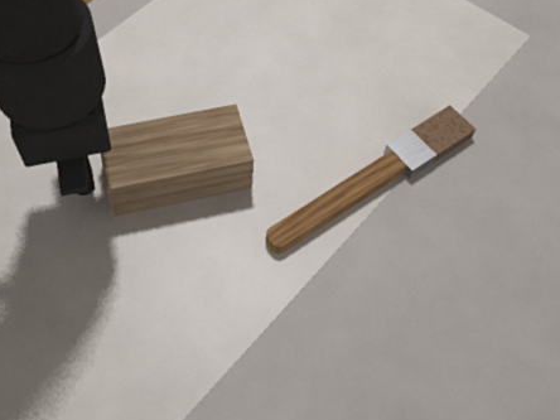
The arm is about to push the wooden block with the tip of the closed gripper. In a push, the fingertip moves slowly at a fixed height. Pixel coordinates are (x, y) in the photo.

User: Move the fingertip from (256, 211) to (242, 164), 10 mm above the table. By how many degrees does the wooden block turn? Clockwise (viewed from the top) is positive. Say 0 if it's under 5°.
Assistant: -26
